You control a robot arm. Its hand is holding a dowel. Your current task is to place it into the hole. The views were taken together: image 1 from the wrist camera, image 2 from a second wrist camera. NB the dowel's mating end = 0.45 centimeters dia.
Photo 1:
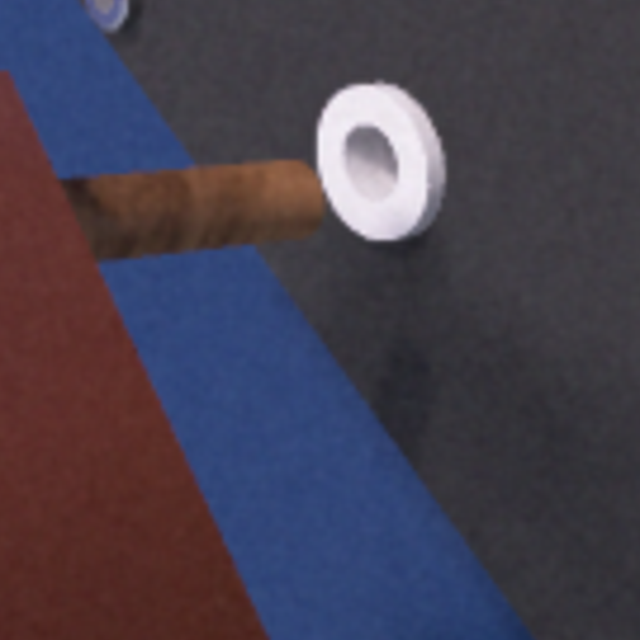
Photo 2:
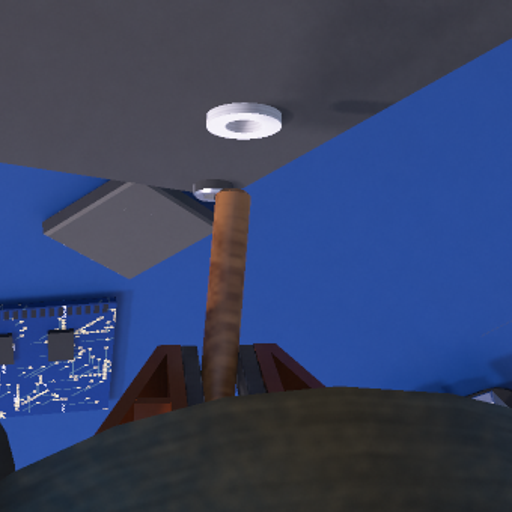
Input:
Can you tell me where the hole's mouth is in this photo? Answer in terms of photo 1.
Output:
[369, 162]

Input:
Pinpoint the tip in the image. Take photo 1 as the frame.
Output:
[304, 198]

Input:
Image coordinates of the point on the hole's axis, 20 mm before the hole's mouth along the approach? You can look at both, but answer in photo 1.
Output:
[116, 205]

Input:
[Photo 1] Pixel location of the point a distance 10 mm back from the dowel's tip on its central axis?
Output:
[166, 211]

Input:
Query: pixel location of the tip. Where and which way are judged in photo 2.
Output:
[233, 192]

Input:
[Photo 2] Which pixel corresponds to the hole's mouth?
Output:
[243, 126]

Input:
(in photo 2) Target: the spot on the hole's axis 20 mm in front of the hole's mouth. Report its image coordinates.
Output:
[242, 271]

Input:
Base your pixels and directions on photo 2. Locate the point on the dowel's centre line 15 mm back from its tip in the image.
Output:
[224, 306]

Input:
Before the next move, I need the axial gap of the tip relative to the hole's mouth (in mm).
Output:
11.0

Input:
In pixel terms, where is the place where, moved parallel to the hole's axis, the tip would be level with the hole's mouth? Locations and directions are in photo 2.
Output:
[234, 110]

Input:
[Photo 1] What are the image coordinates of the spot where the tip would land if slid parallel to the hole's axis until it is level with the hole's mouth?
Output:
[441, 173]

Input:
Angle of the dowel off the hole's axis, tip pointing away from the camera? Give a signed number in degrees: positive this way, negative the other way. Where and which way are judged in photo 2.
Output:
0

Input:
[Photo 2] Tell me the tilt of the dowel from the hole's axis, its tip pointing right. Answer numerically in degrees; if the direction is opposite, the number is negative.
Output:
4

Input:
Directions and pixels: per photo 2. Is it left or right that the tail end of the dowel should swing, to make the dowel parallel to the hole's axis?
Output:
Right

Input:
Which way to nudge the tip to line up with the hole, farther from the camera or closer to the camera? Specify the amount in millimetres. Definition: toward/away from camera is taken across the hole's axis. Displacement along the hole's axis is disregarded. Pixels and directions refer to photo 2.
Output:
6.0 mm farther

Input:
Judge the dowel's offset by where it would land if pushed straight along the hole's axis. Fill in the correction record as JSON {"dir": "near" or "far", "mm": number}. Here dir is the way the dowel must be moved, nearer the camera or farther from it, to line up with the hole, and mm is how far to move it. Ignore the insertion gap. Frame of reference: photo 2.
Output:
{"dir": "far", "mm": 6.0}

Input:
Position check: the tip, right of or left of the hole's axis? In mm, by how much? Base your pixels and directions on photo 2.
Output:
1.3 mm left

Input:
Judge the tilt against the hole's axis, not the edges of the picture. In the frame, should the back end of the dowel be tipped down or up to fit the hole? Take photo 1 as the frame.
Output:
down

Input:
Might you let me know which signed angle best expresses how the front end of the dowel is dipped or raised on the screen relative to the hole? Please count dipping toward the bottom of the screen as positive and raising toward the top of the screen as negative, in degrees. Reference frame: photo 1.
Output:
+3°

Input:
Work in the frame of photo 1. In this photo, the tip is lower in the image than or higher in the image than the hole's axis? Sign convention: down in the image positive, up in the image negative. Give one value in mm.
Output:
1.4

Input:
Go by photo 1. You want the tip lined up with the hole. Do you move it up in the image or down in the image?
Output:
Up
